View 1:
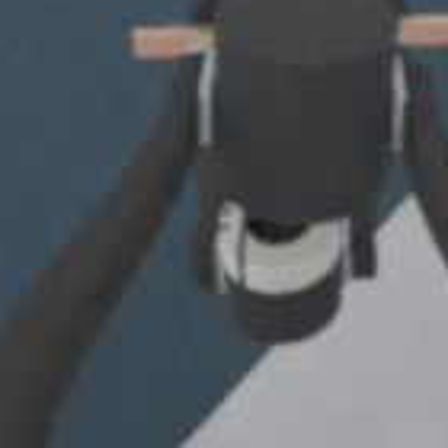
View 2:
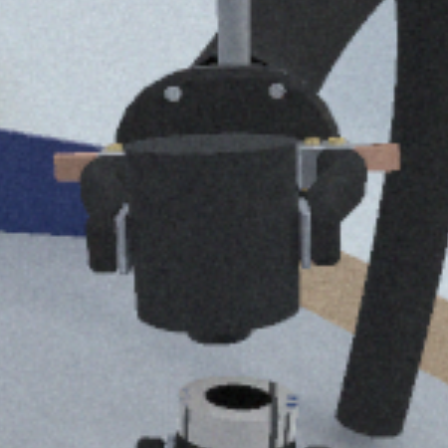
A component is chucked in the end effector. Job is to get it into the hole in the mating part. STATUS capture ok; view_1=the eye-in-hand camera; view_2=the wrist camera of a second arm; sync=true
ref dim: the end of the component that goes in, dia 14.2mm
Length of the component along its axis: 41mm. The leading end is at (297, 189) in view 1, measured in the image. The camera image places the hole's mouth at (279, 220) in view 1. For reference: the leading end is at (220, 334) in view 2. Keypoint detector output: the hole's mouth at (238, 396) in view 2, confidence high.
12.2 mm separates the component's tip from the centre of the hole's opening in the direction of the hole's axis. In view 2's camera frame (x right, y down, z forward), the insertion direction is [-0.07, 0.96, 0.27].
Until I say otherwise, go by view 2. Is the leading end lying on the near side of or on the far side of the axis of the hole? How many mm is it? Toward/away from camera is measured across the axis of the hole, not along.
far side, 4.6 mm

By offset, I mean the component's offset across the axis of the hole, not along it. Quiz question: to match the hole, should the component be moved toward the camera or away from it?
Toward it

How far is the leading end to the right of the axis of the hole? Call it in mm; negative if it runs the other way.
-4.7

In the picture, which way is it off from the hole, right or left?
left

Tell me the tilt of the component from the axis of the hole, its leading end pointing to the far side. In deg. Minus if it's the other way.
2
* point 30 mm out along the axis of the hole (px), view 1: (269, 105)
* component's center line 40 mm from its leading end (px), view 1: (307, 17)
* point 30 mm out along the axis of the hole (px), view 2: (247, 259)
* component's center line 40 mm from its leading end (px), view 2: (210, 145)
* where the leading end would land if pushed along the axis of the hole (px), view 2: (217, 387)
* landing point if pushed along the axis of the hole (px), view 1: (300, 235)

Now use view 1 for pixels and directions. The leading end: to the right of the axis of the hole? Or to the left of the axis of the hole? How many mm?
right, 4.3 mm

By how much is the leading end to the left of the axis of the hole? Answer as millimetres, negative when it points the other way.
-4.3

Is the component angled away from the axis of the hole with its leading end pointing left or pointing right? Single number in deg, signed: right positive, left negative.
-6

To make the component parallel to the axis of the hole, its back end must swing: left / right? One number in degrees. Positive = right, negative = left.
-6
